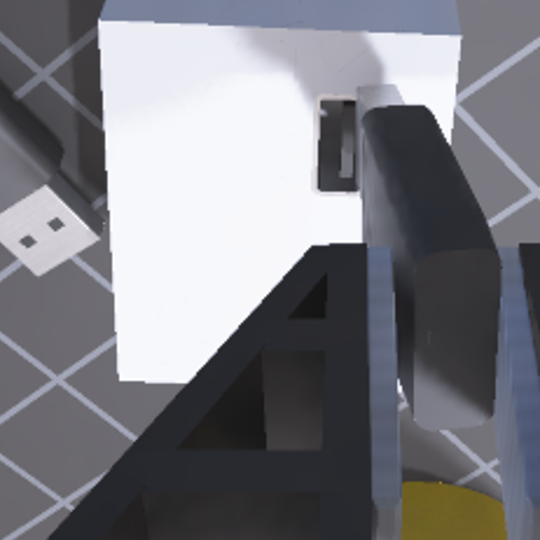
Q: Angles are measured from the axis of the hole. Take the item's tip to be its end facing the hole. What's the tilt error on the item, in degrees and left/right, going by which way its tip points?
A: 9° left

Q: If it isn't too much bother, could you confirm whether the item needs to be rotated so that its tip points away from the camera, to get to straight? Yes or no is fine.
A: No

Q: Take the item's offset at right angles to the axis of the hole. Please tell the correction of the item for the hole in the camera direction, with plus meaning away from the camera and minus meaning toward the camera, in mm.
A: +3.2 mm

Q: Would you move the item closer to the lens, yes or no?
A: No

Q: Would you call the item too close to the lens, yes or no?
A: Yes

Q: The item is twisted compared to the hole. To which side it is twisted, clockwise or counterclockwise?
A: Counterclockwise

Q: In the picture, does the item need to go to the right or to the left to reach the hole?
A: It needs to go to the left.

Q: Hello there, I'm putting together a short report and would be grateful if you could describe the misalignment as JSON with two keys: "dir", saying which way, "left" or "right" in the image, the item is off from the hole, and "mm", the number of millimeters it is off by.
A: {"dir": "right", "mm": 4.0}
